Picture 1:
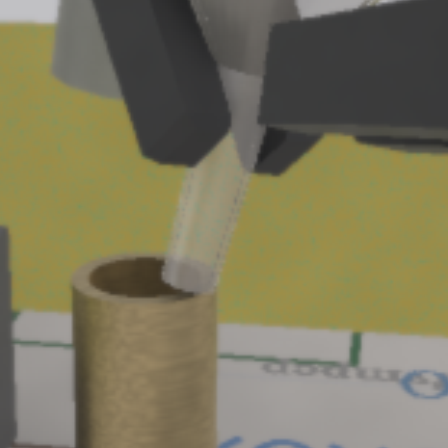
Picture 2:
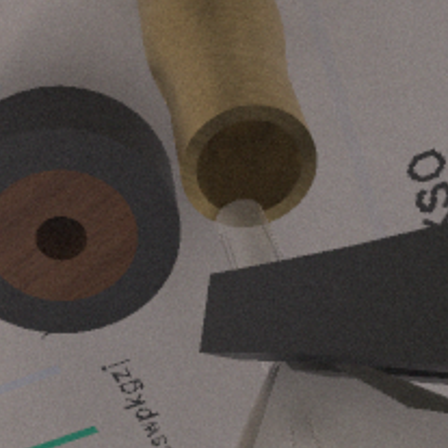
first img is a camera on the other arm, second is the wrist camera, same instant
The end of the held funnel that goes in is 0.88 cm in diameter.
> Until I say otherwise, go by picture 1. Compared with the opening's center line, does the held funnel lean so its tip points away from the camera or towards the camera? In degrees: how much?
Towards, 2°
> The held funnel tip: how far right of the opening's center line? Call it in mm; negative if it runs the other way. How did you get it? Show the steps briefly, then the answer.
Tip at [188, 282], opening at [144, 276]
Gap along the axis ≈ 1.0 mm
Pushed straight in, it lands at [188, 290]
Its miss has a component of 43.5 px right
Scale that way ≈ 7.69 px/mm
Offset = 43.5 / 7.69 = 5.7 mm
Answer: +5.7
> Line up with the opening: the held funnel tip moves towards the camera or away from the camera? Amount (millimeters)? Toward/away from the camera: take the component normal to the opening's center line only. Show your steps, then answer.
Picture 1: tip at [188, 282], opening at [144, 276]
Picture 2: tip at [239, 218], opening at [248, 168]
Let g be the gap along the axis, d the offset away from picture 1's camera, and s the offset to the right in picture 1
s ≈ 5.7 mm
In picture 1 it looks -0.8 mm out along the axis: 0.94 g + 0.35 d - 0.01 s = -0.8
In picture 2 it looks -3.2 mm across the axis (right is positive): 0.96 d + 0.26 s = -3.2
Solving: g = 1.0 mm, d = -4.9 mm
Answer: Away, 4.9 mm
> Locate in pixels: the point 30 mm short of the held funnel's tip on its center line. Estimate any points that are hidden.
[250, 58]
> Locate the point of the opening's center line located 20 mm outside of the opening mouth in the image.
[143, 129]
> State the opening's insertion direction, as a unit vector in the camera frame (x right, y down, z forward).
[0.00, 0.96, 0.26]
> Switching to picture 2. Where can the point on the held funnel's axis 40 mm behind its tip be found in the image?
[328, 440]
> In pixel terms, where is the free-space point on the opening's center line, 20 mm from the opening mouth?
[270, 246]
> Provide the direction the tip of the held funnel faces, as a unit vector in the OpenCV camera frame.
[-0.22, -0.77, 0.60]
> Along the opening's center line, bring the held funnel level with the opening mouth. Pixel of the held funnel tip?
[238, 214]
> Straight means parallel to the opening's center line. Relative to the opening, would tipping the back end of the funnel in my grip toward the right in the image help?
No
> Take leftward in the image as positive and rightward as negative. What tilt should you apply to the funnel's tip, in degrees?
-6°
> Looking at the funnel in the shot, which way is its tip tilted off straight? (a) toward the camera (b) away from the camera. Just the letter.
a
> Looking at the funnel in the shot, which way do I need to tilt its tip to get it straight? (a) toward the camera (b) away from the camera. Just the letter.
b
